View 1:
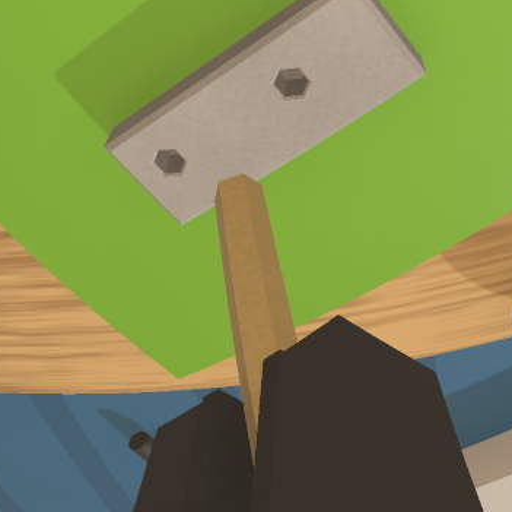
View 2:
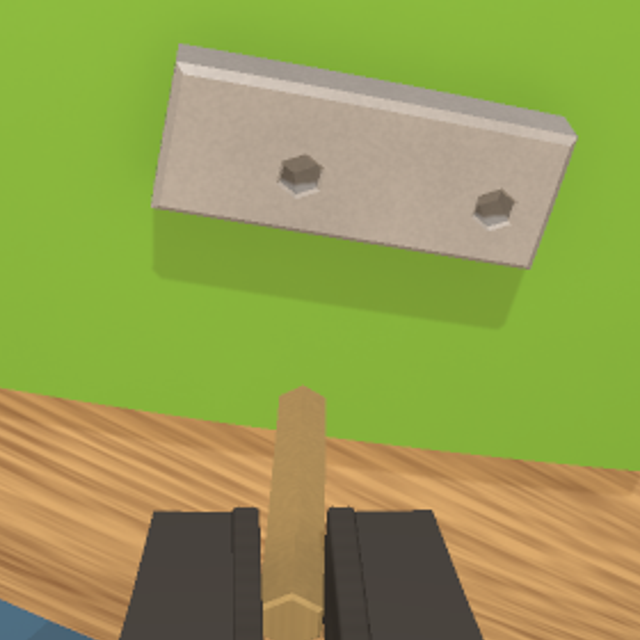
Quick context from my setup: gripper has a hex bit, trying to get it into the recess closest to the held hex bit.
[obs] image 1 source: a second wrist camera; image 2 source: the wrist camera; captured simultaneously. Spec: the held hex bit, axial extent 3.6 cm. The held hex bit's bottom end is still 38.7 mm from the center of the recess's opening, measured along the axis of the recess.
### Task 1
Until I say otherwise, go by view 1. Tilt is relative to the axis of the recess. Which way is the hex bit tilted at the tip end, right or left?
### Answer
Left
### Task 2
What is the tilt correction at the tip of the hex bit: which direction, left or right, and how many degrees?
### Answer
Right, 12°
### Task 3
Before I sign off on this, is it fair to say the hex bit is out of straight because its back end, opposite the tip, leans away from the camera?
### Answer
Yes
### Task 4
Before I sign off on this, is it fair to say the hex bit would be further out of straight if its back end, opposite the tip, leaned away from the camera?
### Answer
Yes
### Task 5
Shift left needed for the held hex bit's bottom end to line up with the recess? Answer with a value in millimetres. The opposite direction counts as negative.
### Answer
-5
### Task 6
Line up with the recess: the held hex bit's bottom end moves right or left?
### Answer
right
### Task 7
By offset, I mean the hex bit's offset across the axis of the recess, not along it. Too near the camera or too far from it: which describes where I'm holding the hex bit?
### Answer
Too near the camera.
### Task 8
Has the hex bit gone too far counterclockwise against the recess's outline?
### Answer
Yes
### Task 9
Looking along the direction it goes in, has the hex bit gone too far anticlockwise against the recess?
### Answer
Yes
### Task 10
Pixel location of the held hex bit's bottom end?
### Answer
[237, 191]
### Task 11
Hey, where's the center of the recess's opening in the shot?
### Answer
[290, 83]
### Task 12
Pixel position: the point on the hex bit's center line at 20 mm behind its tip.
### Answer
[263, 331]
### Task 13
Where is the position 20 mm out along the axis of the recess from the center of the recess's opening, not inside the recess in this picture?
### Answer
[285, 149]
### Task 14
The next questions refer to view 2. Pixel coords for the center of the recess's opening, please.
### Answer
[300, 176]
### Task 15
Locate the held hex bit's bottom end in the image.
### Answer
[302, 407]
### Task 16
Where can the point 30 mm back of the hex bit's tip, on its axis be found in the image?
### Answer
[292, 579]
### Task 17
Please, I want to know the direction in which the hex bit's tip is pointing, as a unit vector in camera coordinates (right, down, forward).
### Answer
[0.06, -0.30, 0.95]
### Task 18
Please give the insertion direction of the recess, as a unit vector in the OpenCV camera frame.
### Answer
[-0.02, -0.48, 0.88]
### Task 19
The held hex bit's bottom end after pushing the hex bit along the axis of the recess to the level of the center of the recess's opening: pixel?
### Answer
[286, 225]
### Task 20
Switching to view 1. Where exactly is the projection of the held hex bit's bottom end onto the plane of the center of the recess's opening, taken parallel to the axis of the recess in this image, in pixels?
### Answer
[263, 48]
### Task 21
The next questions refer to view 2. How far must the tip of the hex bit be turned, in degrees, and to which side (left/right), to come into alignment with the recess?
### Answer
3 degrees, left
